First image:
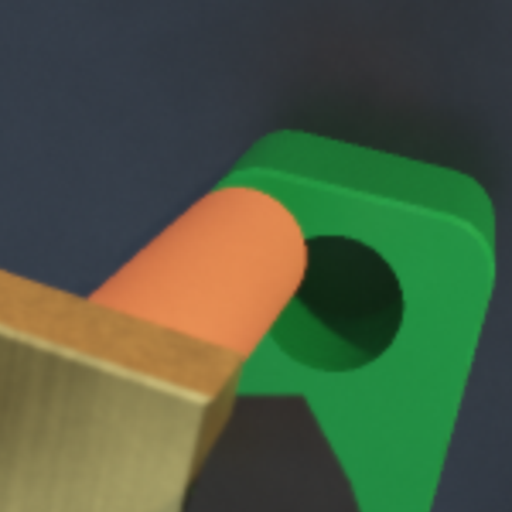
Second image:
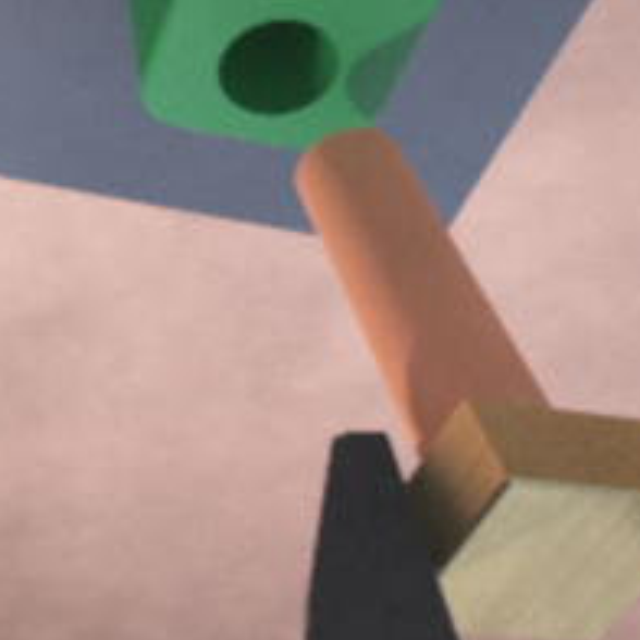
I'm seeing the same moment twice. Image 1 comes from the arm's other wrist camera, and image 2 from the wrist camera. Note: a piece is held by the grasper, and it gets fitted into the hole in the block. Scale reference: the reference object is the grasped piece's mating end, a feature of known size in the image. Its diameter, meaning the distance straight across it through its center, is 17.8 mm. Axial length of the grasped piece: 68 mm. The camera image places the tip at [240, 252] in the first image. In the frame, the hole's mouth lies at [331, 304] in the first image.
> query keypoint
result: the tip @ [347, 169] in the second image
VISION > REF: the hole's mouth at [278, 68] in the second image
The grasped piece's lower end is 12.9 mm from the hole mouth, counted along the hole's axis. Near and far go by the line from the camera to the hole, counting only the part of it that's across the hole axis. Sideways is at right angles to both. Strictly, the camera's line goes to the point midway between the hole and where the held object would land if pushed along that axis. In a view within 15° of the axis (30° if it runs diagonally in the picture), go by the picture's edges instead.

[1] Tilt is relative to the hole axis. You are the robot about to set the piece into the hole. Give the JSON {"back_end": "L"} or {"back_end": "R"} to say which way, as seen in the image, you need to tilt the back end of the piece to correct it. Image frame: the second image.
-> {"back_end": "L"}
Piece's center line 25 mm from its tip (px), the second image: [406, 281]
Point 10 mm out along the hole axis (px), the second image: [289, 106]
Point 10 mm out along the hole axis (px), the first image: [323, 326]
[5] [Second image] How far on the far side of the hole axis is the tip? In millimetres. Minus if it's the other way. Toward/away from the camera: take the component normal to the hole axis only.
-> 14.3
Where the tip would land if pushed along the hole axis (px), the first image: [257, 228]
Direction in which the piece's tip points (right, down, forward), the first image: [0.10, -0.37, 0.92]
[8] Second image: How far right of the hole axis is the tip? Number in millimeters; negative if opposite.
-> 5.7
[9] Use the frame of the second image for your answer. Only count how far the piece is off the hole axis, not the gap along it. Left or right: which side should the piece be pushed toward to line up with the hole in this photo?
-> left
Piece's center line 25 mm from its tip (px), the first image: [182, 316]
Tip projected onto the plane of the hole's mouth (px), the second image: [330, 119]
